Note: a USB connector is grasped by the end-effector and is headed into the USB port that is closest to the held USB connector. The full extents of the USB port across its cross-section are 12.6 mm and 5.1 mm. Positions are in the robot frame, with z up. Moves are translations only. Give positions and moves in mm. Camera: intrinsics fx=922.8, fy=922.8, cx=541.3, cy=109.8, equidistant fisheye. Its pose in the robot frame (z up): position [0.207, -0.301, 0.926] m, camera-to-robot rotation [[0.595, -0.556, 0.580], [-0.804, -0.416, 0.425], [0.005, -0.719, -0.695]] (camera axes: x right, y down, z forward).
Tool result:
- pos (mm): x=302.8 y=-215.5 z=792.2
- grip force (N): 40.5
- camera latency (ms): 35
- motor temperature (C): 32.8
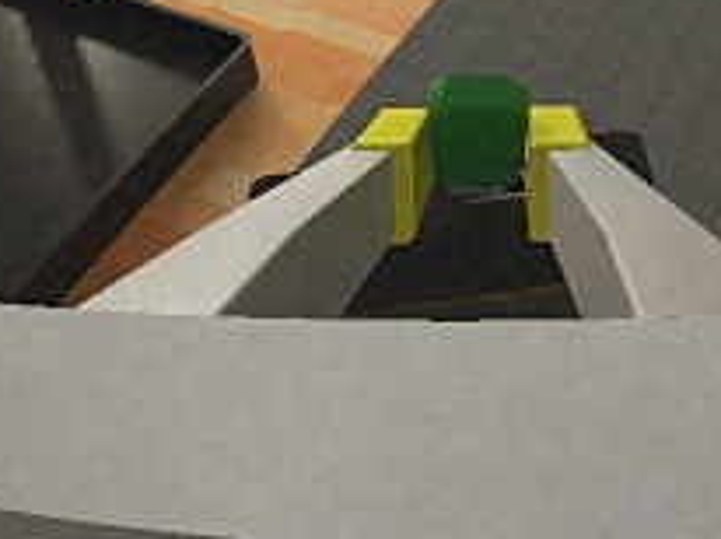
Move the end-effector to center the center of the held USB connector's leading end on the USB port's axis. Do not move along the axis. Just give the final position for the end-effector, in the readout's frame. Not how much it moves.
x=306.1 y=-218.6 z=792.2
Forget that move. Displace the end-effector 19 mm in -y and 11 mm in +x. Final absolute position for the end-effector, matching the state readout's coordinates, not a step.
x=313.8 y=-234.5 z=792.2
